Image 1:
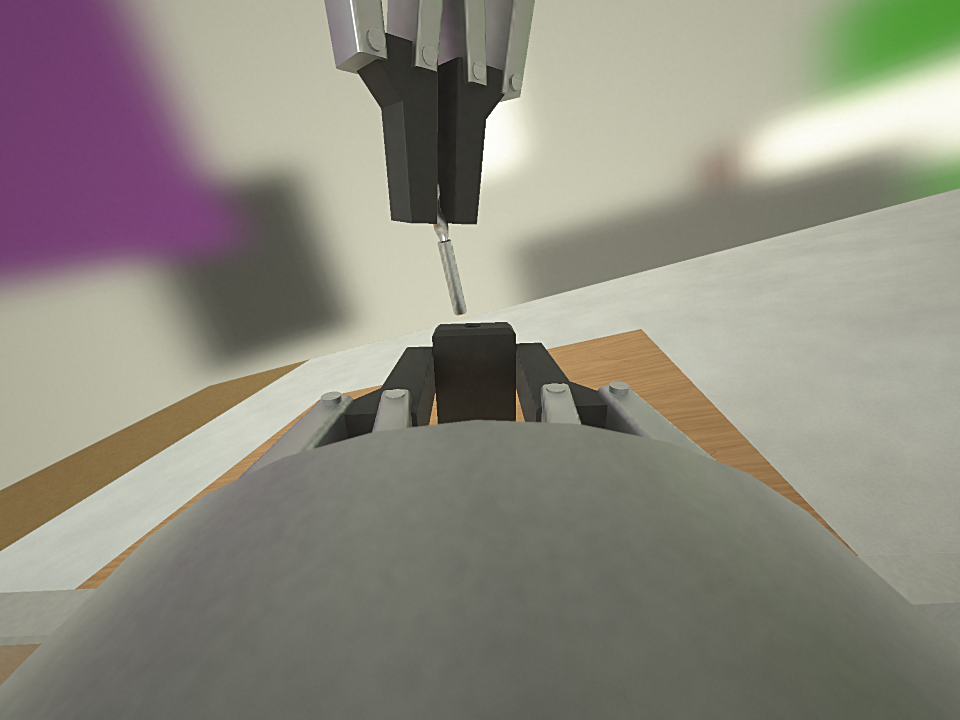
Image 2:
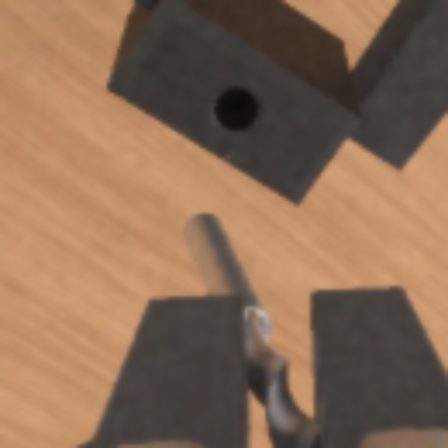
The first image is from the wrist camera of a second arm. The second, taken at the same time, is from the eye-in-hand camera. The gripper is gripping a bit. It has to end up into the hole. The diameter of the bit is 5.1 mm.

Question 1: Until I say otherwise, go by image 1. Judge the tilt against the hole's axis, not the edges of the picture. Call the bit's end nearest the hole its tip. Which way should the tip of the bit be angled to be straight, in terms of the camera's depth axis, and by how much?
Toward the camera, 7°
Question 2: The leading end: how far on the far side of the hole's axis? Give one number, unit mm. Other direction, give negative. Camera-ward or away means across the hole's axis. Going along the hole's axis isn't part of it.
+14.6
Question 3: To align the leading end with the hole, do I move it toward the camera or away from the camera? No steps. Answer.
toward
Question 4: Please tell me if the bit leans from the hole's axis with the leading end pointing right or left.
right
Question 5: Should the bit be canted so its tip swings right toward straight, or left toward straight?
Left
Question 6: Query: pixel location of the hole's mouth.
(472, 325)
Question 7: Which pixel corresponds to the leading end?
(460, 313)
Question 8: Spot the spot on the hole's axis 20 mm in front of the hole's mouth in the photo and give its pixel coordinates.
(470, 266)
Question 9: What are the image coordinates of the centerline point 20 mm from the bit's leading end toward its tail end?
(448, 261)
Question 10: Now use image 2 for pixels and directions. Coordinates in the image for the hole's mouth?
(236, 111)
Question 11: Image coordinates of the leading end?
(202, 230)
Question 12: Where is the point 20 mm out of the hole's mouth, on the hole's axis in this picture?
(235, 173)
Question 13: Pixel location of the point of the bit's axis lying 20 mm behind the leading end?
(235, 301)
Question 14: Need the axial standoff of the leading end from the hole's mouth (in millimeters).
2.0
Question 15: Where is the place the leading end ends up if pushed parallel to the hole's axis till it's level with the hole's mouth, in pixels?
(203, 223)
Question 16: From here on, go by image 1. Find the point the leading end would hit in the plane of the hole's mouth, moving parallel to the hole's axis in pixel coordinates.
(460, 318)
